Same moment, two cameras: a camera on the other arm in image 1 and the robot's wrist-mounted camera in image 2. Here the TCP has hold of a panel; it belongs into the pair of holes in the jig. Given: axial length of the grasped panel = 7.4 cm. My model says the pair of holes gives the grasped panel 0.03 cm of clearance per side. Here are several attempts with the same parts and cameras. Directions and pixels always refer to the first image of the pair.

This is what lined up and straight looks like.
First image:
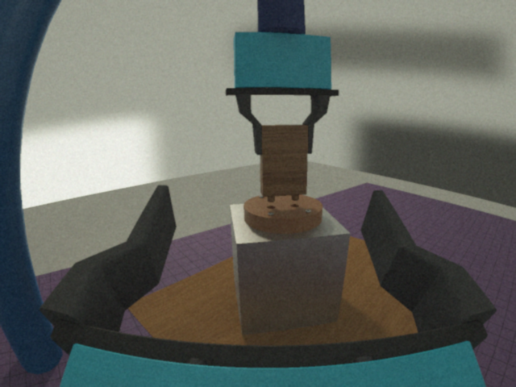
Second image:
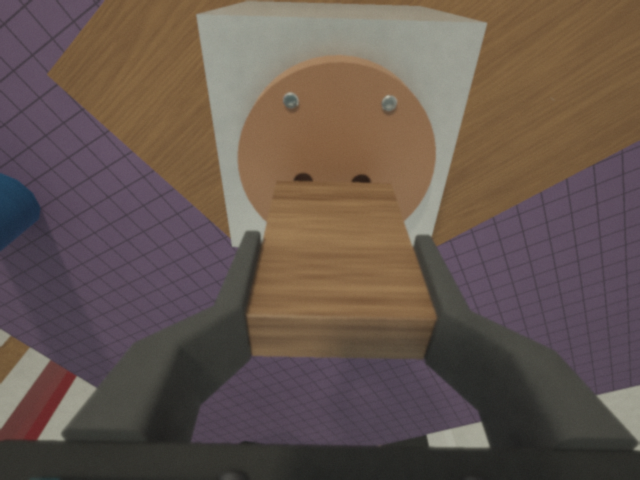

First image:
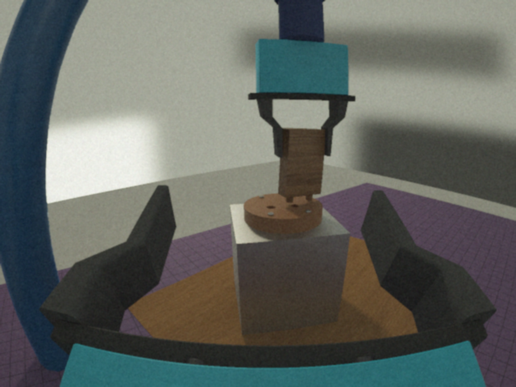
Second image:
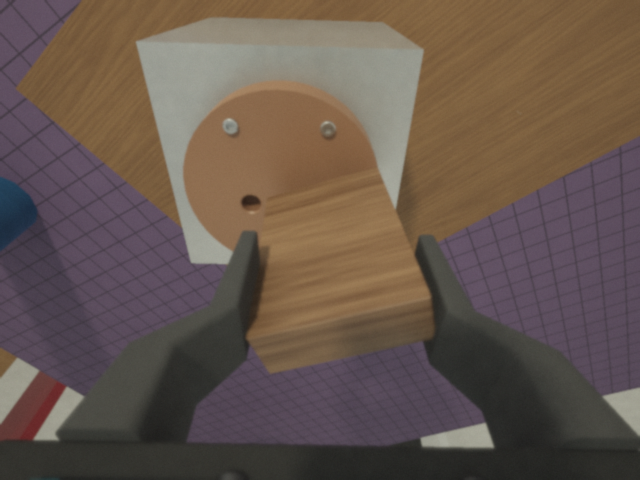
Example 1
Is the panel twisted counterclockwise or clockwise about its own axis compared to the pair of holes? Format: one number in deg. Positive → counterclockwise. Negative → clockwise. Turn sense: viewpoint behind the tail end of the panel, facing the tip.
18
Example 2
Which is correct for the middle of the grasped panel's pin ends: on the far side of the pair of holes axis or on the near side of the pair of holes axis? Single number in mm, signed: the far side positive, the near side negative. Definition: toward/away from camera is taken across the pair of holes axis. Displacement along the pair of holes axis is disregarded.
13
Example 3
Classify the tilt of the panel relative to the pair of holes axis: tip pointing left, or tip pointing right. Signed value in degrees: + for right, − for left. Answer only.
-3
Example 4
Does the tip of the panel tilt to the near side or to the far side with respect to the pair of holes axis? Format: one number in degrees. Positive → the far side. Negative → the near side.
0
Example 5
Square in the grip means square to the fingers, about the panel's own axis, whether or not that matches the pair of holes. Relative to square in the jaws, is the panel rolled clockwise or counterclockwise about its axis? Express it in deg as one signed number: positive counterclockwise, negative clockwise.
18
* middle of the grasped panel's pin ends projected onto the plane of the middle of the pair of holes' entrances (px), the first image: [299, 202]
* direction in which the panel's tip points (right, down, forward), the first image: [-0.04, 0.96, 0.28]

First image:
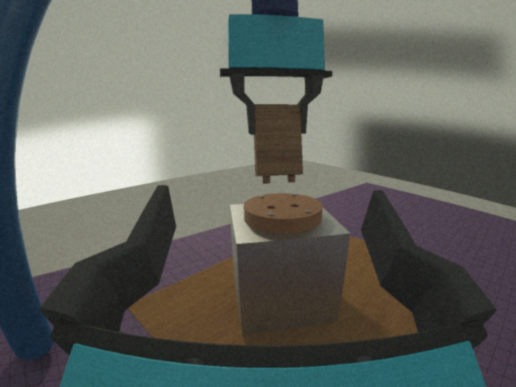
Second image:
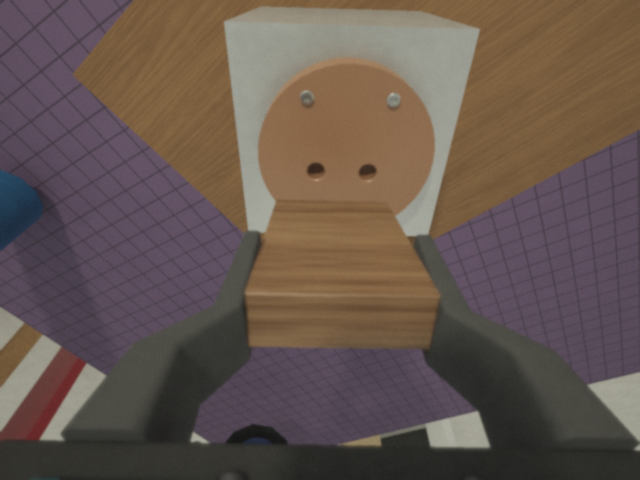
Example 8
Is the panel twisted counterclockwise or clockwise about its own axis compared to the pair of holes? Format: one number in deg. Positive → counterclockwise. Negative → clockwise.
0
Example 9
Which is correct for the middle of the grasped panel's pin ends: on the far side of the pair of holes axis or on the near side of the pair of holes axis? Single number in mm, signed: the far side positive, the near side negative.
-7
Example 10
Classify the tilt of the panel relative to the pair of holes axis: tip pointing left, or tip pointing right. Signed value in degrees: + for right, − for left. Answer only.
2
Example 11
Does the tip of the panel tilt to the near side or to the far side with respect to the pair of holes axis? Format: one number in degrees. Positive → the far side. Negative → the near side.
-12
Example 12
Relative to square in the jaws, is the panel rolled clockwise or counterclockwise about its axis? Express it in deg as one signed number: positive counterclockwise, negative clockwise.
0
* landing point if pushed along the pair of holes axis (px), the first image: [279, 208]
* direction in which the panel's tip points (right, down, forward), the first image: [0.04, 1.00, 0.08]

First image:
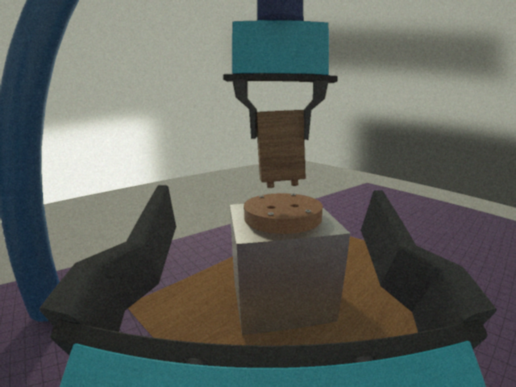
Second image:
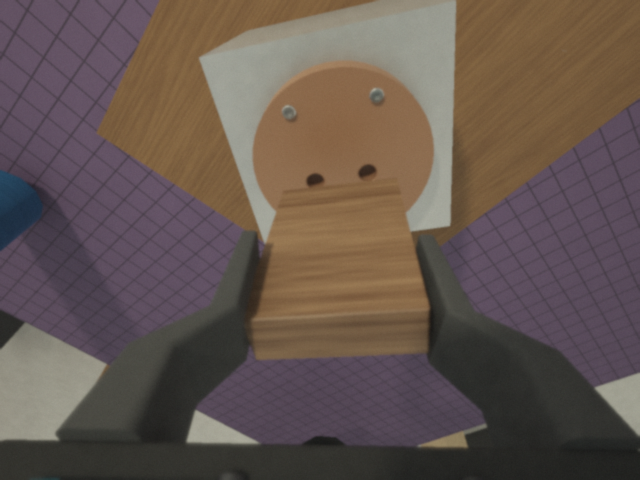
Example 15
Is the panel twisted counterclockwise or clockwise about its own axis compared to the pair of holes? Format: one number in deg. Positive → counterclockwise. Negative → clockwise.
-2
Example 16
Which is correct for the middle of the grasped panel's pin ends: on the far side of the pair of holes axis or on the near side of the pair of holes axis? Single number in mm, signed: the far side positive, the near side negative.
3
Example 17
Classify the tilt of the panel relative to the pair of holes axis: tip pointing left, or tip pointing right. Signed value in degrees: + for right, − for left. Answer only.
3
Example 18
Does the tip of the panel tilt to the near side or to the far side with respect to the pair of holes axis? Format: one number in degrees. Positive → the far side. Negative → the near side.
-1
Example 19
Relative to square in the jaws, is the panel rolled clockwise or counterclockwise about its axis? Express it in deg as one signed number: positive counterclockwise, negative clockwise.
11
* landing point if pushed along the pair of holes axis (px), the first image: [282, 205]
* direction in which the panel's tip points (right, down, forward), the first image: [0.06, 0.96, 0.27]

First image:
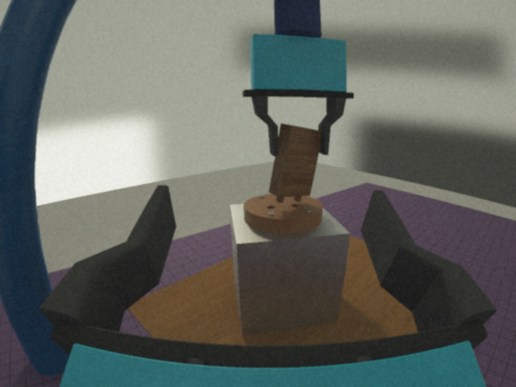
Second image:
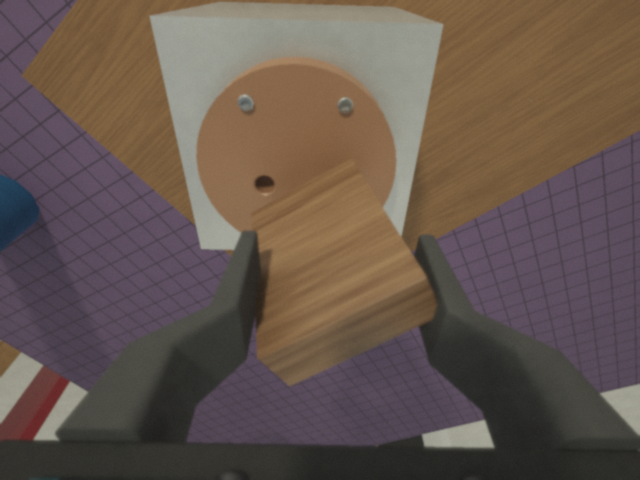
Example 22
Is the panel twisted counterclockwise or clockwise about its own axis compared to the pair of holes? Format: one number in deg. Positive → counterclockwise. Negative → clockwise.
29
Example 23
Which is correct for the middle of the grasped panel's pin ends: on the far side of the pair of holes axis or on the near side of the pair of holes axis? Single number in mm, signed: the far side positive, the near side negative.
2
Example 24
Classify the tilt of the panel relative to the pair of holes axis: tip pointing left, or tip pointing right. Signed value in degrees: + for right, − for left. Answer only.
-10
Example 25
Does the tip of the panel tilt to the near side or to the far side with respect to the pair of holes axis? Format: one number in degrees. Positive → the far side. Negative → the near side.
-3
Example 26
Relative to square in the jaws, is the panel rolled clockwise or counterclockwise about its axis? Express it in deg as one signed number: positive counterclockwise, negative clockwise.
29
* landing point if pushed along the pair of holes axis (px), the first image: [288, 205]
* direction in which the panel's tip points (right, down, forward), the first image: [-0.16, 0.96, 0.25]
